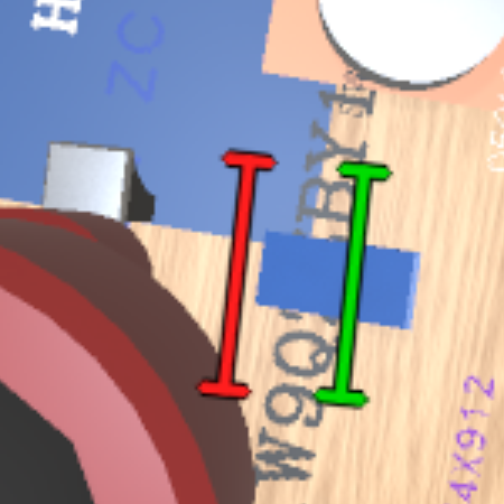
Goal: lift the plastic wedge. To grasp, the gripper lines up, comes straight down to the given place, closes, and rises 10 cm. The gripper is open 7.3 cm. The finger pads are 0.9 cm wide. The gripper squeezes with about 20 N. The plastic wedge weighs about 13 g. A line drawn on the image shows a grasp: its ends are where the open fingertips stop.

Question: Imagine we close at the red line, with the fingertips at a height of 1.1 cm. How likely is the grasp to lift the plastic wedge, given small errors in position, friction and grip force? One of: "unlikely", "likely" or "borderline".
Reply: unlikely
